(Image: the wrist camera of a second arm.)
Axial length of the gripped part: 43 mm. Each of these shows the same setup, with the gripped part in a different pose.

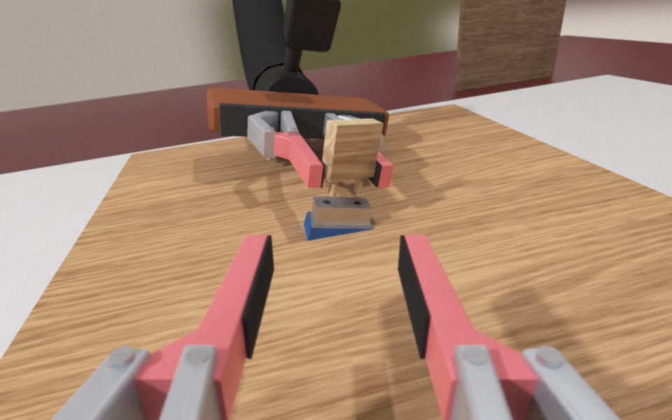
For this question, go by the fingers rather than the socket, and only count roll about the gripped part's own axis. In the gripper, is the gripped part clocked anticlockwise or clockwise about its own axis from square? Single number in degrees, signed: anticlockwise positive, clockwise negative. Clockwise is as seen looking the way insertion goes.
16
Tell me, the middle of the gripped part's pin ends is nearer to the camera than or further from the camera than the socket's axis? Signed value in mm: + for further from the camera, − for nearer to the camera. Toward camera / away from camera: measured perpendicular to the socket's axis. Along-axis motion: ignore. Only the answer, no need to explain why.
-4
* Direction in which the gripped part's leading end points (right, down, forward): [-0.12, 0.89, 0.44]
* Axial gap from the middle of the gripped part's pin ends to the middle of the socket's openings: 8 mm

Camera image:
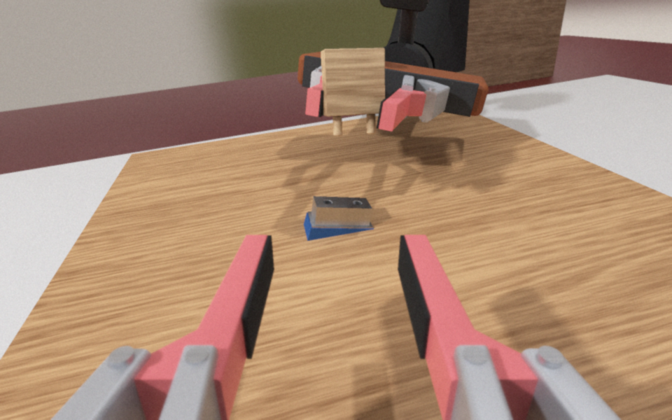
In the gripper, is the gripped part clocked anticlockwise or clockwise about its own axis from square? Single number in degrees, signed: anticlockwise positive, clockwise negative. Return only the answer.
28
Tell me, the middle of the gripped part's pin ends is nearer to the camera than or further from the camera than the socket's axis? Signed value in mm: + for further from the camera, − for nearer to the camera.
-6
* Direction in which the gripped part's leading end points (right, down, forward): [0.04, 0.96, 0.28]
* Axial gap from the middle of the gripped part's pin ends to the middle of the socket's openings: 44 mm

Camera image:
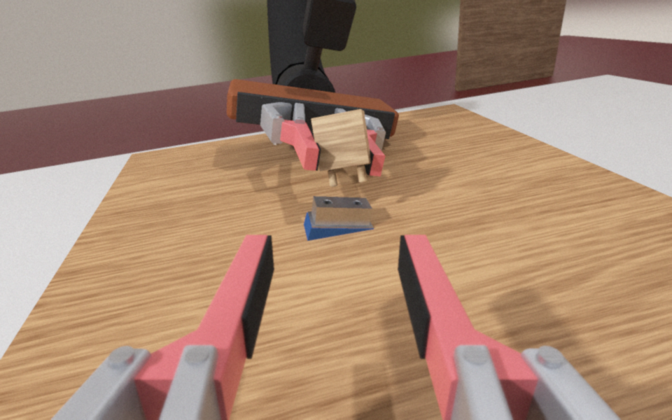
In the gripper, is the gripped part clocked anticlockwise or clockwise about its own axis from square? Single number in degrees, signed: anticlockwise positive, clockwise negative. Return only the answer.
-28
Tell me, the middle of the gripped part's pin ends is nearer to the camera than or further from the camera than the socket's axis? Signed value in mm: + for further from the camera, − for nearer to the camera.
10
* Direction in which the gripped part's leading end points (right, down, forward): [0.16, 0.98, 0.12]
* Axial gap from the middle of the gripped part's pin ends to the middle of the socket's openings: 8 mm
